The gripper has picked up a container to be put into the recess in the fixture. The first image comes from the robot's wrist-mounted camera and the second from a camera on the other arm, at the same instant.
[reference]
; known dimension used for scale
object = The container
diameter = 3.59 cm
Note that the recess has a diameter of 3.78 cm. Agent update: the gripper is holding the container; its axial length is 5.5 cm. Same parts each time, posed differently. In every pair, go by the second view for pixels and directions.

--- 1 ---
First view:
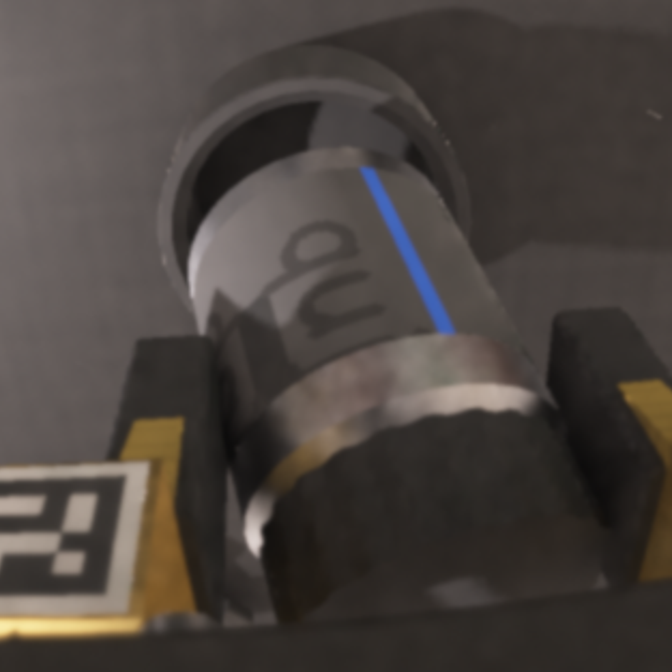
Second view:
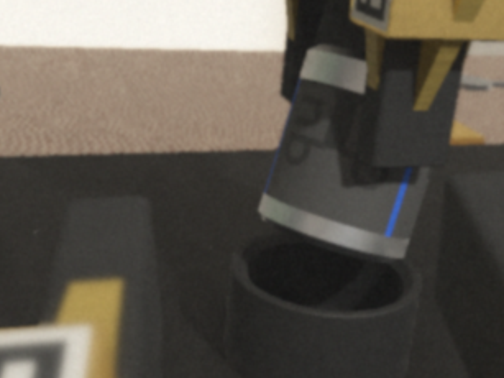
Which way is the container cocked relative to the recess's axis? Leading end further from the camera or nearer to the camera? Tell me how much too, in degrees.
16.9° nearer

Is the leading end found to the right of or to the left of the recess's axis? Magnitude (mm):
0.3 mm left

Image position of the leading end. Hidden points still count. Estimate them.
[328, 240]

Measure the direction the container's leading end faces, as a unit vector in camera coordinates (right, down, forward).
[-0.30, 0.95, 0.07]

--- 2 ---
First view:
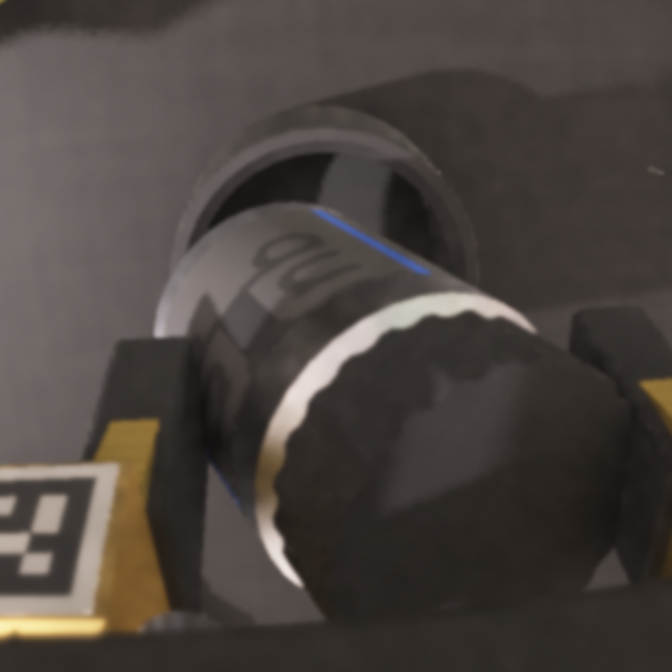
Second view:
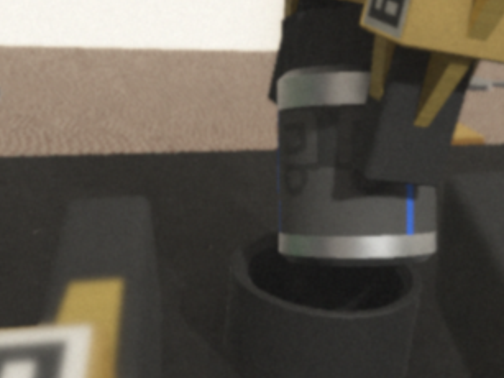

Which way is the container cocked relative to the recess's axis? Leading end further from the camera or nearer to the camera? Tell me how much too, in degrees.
19.4° nearer

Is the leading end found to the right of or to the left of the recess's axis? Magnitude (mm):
6.8 mm right

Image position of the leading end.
[356, 258]

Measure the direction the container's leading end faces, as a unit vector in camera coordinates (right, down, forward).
[0.01, 1.00, 0.01]

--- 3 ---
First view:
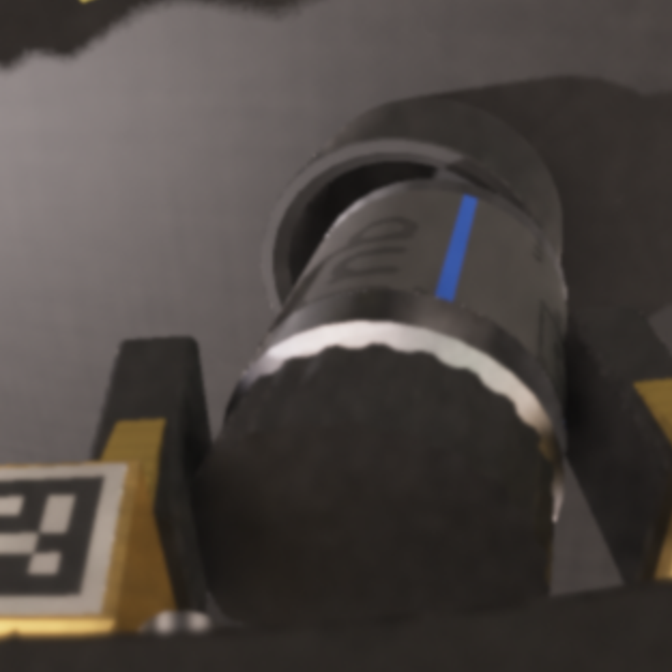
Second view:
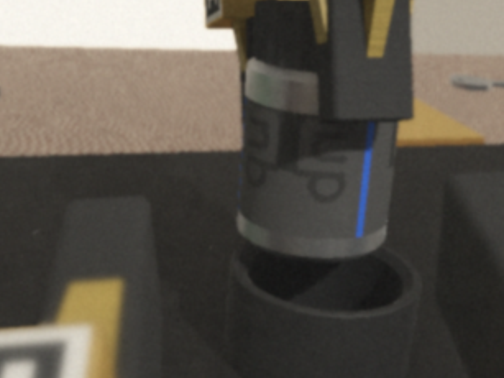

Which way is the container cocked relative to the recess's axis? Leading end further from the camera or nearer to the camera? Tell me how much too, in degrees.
2.4° nearer

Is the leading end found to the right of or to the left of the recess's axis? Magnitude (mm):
4.8 mm left

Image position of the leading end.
[310, 235]

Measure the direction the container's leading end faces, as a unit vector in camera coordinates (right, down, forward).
[-0.08, 0.95, 0.31]
